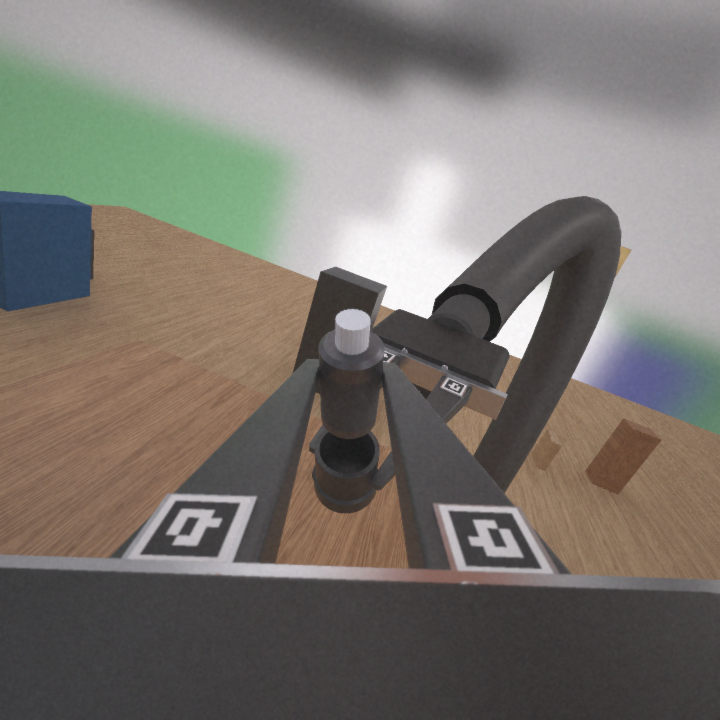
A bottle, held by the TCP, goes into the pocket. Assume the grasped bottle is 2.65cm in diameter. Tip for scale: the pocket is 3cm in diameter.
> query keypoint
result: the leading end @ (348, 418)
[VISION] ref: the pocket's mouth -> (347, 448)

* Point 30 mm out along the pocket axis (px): (348, 413)
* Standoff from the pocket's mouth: 27.5 mm
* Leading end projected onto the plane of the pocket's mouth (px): (347, 450)
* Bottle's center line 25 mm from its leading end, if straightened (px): (350, 382)
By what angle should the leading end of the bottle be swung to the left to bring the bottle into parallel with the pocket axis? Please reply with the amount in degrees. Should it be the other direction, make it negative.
0
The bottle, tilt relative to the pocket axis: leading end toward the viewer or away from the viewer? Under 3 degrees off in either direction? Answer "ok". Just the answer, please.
ok
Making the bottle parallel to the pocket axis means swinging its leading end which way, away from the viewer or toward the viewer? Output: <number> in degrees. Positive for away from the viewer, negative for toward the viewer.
0
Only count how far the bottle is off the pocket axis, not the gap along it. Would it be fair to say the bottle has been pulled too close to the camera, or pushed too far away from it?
pulled
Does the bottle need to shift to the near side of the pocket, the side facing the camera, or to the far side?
far
